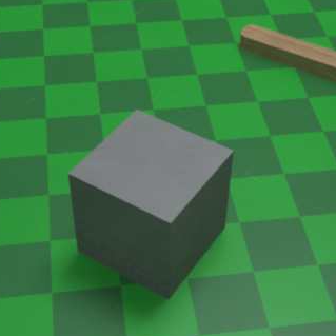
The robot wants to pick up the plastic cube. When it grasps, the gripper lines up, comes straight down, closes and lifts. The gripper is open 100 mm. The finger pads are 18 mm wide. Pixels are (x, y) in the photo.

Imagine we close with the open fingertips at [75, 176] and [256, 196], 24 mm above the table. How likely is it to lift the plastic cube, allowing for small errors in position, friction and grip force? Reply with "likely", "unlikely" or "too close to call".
likely
